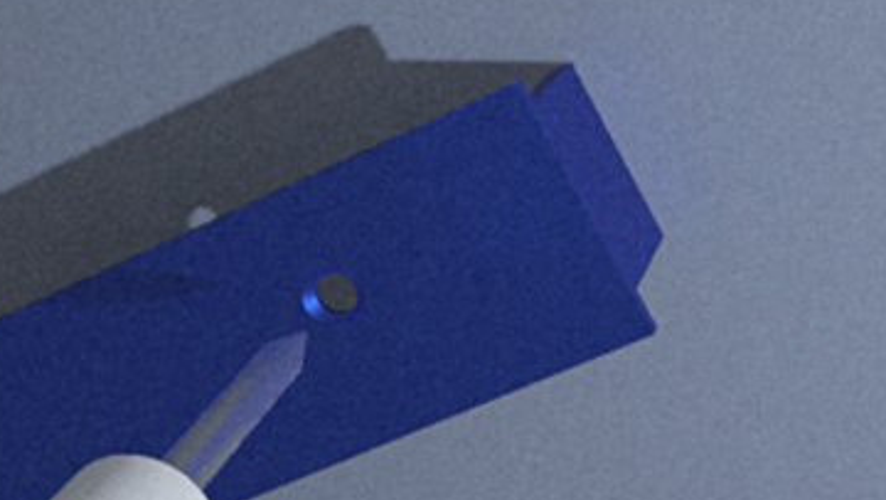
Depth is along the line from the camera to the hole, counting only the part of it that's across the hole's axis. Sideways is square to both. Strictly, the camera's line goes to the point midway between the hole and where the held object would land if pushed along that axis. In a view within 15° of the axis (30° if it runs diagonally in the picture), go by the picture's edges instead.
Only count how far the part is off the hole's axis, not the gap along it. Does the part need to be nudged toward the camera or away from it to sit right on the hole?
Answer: Away from it
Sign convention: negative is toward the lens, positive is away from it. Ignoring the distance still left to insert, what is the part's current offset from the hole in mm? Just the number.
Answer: -3.0
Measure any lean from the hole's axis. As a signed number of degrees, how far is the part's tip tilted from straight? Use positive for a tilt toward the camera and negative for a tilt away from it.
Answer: -2°
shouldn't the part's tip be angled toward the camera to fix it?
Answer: yes
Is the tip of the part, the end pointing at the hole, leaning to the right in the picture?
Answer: No
